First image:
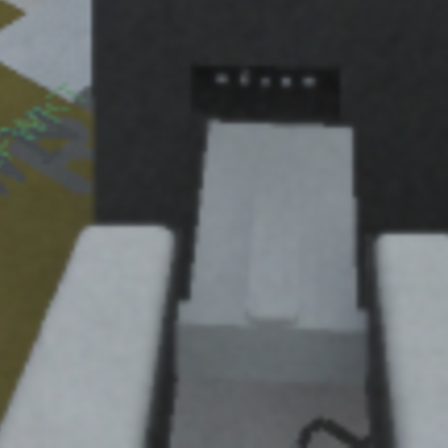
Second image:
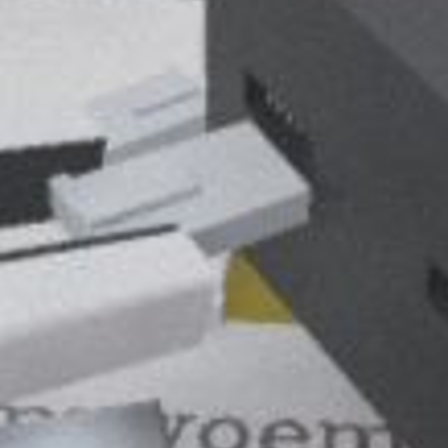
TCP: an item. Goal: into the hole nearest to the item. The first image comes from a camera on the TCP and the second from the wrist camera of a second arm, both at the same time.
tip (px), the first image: (280, 143)
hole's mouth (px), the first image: (264, 91)
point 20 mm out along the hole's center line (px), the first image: (259, 259)
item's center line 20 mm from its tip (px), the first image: (272, 319)
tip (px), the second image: (280, 169)
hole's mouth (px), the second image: (277, 122)
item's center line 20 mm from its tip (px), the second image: (111, 229)
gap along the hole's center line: 0.4 mm
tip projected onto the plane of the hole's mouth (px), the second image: (283, 167)
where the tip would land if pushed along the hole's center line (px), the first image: (280, 140)
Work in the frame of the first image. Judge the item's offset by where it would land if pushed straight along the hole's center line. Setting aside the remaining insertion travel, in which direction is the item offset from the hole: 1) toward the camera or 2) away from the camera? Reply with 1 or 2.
2
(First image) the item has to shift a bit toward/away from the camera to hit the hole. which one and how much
toward, 5.2 mm
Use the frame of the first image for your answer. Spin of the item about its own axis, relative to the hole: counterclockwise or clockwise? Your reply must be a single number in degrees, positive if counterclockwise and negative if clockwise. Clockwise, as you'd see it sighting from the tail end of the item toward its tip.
0
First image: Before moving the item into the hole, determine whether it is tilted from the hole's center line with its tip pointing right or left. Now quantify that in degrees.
right, 1 degree
